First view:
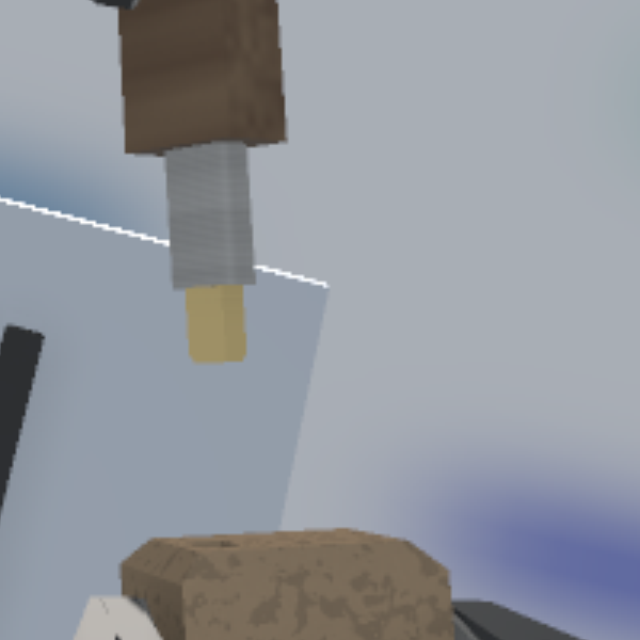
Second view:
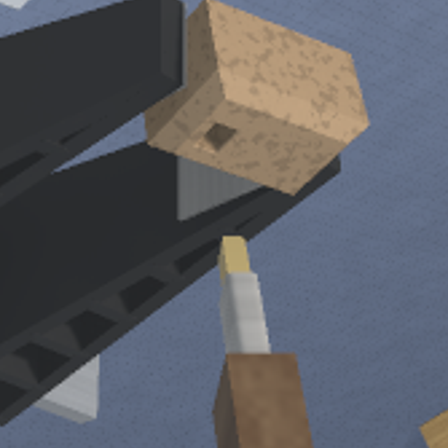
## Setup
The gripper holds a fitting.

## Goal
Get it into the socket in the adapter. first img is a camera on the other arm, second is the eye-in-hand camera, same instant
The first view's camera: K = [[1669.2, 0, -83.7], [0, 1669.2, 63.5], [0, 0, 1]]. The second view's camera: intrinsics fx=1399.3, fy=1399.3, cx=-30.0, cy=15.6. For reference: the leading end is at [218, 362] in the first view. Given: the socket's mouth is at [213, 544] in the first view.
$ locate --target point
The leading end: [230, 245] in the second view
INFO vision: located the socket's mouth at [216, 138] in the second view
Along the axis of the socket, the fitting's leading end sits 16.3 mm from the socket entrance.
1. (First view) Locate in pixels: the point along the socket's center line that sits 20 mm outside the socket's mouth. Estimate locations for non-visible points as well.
[199, 322]
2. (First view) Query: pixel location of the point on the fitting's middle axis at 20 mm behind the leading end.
[205, 147]
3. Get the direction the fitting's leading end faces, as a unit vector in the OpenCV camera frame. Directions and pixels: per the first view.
[0.03, 0.98, -0.18]
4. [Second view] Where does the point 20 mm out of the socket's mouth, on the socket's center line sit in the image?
[235, 260]
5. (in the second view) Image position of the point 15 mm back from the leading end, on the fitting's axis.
[246, 346]
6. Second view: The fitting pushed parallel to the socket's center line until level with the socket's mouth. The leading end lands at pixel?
[214, 147]
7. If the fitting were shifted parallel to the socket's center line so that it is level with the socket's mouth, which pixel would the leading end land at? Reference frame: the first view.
[229, 545]
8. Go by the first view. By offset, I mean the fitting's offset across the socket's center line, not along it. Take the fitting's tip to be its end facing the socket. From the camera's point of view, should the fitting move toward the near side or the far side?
Toward the far side.
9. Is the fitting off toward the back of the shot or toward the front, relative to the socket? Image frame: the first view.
Toward the front
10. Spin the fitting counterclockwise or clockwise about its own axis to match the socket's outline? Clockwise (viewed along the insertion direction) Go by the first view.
clockwise
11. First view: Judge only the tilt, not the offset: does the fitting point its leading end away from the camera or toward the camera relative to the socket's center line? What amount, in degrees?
0°
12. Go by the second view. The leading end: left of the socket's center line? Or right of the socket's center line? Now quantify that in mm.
0.4 mm left
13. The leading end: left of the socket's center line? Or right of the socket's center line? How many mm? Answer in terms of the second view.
0.4 mm left
